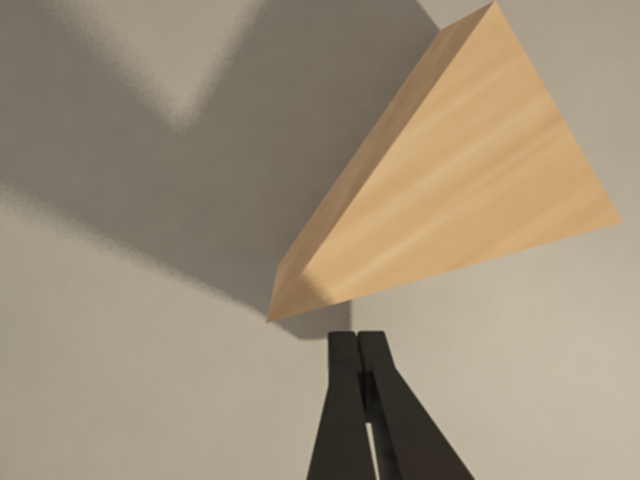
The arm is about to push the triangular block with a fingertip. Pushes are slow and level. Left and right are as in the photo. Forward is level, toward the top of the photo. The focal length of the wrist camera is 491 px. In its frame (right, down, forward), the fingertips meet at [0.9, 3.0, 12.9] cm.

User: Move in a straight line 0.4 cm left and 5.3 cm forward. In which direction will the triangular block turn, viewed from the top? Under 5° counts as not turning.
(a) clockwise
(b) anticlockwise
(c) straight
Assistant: a

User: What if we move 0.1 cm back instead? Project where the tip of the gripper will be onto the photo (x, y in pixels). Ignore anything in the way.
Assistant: [355, 359]

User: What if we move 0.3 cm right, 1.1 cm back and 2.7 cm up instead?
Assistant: [380, 463]

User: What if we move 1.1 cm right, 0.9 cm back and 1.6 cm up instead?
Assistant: [407, 421]
